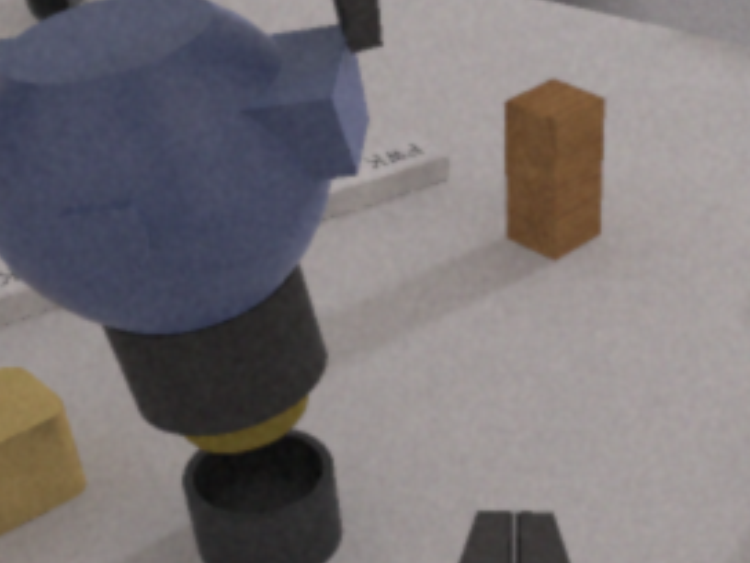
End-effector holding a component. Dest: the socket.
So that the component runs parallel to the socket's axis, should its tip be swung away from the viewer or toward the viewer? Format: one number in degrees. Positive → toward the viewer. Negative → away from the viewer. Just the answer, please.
-2

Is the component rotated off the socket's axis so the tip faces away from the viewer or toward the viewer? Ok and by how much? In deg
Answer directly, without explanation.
2° toward

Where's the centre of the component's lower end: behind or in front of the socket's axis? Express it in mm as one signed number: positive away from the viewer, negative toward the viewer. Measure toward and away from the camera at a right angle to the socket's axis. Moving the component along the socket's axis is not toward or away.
-1.1

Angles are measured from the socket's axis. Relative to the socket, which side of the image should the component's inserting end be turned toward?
Left

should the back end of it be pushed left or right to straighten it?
right
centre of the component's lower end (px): (245, 412)
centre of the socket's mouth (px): (258, 471)
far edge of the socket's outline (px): (251, 433)
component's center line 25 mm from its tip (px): (201, 292)
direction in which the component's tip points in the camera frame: [0.14, 0.71, 0.69]

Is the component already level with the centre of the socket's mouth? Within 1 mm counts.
no
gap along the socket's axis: 14.4 mm
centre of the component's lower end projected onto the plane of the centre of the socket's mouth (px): (257, 475)
